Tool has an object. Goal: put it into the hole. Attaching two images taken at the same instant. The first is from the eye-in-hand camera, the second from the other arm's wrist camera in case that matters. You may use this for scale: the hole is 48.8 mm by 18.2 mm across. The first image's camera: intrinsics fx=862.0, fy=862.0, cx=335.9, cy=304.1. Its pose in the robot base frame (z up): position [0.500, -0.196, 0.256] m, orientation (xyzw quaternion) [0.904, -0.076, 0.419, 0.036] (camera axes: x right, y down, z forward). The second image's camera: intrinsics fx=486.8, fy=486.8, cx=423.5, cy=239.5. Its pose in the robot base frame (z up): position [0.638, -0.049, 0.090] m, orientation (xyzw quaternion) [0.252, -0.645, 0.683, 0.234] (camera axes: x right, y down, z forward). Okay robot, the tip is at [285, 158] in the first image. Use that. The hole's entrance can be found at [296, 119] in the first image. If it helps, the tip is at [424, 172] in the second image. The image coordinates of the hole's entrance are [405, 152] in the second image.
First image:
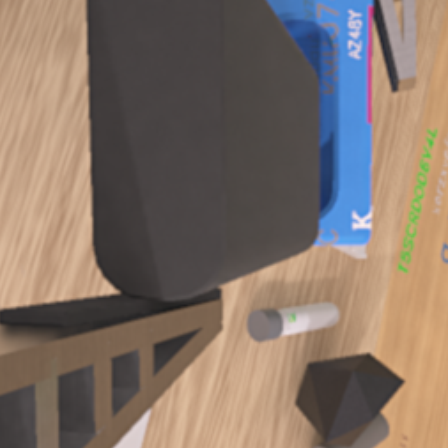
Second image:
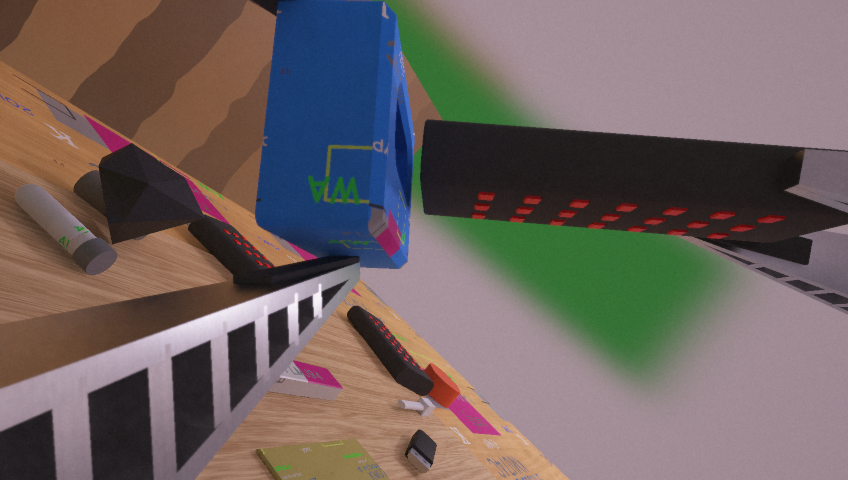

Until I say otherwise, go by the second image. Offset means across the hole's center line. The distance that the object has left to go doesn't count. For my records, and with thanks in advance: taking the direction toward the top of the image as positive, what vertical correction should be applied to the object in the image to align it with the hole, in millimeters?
+5 mm
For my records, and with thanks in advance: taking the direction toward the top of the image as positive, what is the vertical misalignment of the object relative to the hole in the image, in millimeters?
-5 mm
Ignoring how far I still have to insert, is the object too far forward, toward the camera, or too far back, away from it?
It's too far back.
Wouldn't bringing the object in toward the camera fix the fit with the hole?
Yes
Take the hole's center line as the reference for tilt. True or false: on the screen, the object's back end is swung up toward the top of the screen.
False
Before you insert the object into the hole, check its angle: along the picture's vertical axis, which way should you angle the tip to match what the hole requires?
Down
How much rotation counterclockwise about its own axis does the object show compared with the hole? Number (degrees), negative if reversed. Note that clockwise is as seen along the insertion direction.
0
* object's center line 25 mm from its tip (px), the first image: [268, 151]
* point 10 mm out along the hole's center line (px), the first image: [292, 114]
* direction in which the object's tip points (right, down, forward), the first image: [0.08, -0.11, 0.99]
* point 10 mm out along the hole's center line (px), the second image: [442, 154]
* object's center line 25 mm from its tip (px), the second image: [512, 179]
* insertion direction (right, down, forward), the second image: [-1.00, -0.04, 0.05]
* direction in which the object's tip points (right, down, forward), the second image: [-1.00, -0.08, 0.04]
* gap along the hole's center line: 5 mm
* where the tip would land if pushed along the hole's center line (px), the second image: [407, 172]
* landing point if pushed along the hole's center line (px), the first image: [287, 159]
